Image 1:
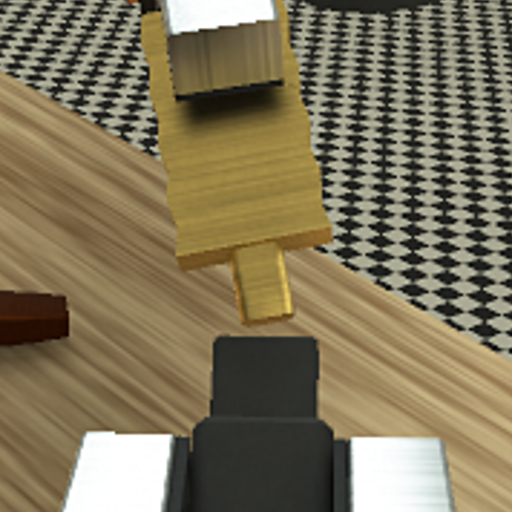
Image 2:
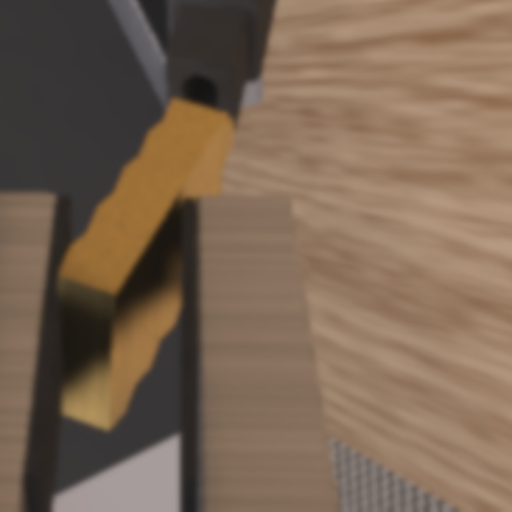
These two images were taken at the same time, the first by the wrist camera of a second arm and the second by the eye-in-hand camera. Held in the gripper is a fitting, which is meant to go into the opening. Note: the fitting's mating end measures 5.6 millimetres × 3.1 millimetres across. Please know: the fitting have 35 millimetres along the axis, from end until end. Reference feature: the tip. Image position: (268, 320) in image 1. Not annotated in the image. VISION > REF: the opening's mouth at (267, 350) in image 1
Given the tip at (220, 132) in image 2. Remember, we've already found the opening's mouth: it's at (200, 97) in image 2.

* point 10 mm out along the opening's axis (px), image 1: (269, 258)
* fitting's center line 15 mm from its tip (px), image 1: (243, 181)
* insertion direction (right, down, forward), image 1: [-0.03, 0.80, -0.59]
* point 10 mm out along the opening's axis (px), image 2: (182, 169)
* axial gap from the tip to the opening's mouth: 4.6 mm
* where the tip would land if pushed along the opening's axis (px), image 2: (227, 101)
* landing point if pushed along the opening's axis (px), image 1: (267, 363)

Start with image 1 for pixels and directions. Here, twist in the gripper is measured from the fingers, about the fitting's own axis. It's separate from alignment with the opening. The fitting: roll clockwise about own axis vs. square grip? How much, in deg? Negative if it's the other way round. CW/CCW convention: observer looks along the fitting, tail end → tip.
3

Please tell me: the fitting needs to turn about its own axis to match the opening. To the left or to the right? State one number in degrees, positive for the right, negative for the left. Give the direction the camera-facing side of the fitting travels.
2

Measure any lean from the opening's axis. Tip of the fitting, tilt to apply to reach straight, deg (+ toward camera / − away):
10°

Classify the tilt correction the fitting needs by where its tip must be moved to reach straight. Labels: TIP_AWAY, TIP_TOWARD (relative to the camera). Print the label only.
TIP_TOWARD

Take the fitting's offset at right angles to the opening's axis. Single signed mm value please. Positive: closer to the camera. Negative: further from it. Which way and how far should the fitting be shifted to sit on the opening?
3.0

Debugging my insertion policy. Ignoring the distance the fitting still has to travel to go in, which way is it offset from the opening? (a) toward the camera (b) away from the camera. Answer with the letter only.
b

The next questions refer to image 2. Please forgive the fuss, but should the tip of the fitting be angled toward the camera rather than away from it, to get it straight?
Yes

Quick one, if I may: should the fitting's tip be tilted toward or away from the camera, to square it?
Toward

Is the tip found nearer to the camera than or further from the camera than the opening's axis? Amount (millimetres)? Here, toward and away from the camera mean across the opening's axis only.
nearer, 0.6 mm
